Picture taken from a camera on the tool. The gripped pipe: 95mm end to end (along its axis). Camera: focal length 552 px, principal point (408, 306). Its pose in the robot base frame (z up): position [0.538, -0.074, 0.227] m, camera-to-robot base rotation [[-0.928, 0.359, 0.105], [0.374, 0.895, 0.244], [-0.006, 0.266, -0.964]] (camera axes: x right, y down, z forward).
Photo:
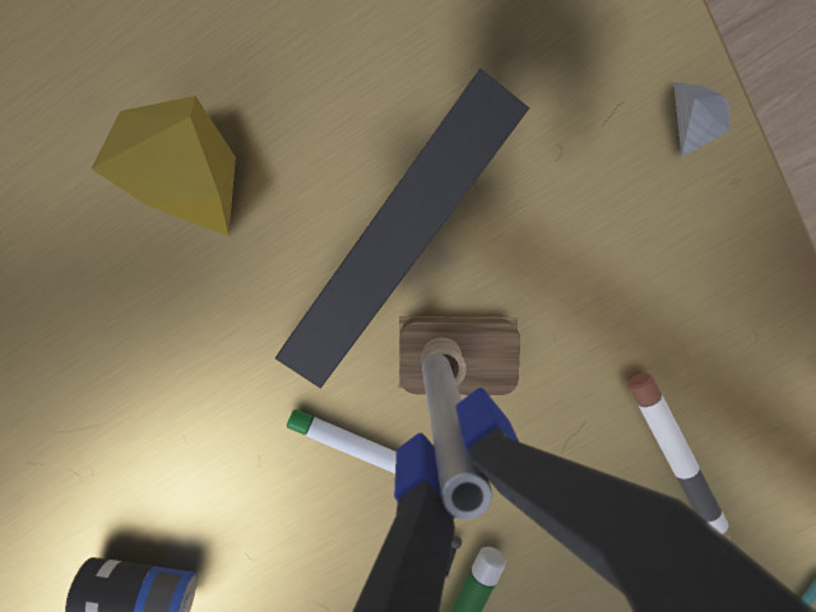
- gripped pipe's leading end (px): (435, 366)
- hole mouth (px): (444, 369)
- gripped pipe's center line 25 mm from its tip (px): (441, 388)
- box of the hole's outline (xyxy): [428, 355, 459, 384]
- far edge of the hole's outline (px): (446, 384)
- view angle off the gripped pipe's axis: 17°
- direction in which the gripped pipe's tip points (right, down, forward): [-0.02, -0.17, 0.98]
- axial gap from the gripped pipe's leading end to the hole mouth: 4.9 mm
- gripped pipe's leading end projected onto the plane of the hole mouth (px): (435, 363)
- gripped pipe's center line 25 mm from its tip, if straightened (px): (439, 388)

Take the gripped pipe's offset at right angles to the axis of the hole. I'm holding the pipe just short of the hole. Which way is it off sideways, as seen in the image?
Left.

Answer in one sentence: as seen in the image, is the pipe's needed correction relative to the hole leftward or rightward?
Its needed correction is rightward.

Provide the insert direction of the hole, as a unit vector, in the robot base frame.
[0.04, 0.09, -1.00]

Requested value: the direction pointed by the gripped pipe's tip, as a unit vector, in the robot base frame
[0.06, 0.08, -1.00]

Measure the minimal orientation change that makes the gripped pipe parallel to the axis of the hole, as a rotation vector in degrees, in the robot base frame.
[0, 1, 0]

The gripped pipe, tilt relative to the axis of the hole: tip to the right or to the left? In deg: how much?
left, 1°

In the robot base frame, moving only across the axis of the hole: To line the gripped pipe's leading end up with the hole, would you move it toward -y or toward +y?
+y

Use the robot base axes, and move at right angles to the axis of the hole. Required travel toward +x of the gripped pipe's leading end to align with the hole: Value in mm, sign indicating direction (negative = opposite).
-2.2

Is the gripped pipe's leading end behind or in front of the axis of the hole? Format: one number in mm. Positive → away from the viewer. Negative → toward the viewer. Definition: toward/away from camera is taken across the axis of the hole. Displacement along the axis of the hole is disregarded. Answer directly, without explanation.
-3.2

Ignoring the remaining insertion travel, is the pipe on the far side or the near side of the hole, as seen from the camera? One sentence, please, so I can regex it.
It is on the near side.
